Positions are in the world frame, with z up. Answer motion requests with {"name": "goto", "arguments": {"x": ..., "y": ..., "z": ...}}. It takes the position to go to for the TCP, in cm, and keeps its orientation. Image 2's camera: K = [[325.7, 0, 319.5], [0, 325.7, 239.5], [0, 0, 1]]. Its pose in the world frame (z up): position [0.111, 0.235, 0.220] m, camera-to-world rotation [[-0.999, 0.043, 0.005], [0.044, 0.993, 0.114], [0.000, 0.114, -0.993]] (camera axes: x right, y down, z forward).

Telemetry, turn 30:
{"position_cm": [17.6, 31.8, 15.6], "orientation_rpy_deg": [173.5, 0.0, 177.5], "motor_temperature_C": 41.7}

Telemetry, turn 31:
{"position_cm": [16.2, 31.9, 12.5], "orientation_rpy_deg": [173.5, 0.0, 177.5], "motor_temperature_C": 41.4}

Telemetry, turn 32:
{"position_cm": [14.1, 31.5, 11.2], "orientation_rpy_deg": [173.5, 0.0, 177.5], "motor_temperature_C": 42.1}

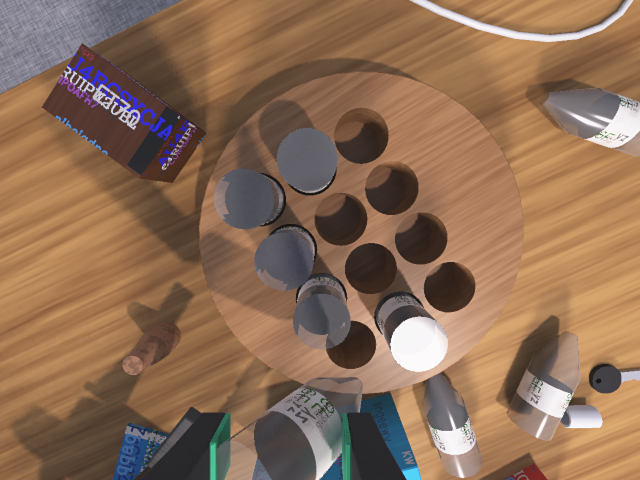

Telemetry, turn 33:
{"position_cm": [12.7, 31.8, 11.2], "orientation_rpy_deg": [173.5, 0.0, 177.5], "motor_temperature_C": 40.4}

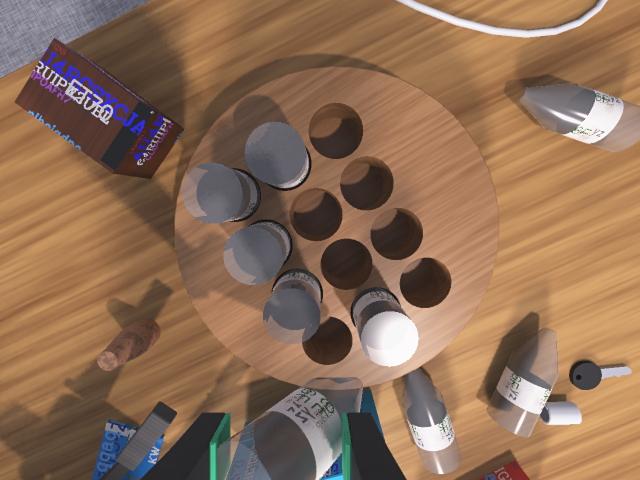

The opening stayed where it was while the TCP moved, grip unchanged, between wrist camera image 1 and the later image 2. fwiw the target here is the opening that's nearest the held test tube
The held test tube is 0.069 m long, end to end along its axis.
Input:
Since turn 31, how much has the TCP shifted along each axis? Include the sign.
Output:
[-3.5, -0.1, -1.3]
